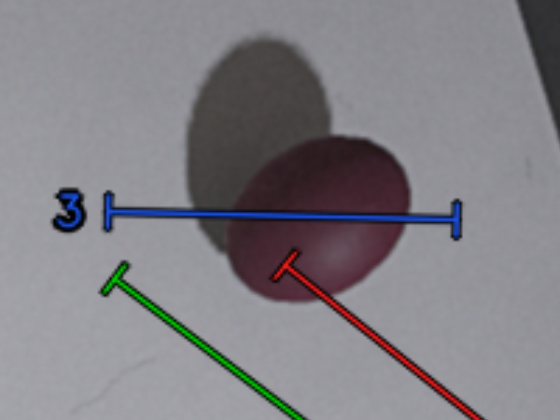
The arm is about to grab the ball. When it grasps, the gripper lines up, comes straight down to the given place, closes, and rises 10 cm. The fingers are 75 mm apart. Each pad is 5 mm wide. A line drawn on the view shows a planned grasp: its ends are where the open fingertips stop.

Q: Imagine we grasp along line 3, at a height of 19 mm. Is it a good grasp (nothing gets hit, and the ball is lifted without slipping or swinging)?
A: Yes
